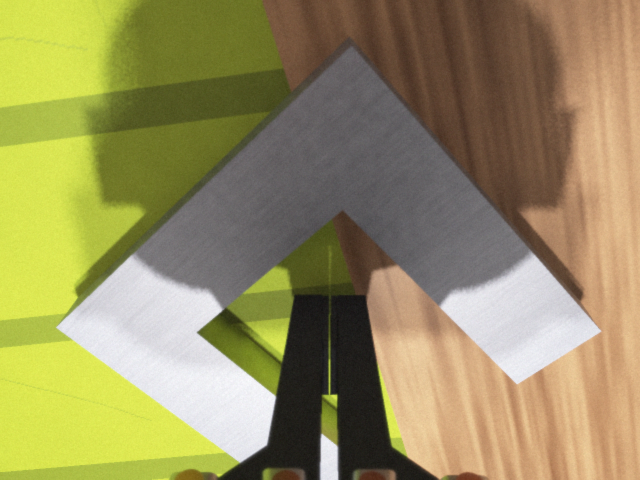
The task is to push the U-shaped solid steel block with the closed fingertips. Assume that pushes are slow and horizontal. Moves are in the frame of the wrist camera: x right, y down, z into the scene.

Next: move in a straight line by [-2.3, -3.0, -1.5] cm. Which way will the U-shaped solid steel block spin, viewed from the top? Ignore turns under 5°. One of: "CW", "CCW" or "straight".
straight
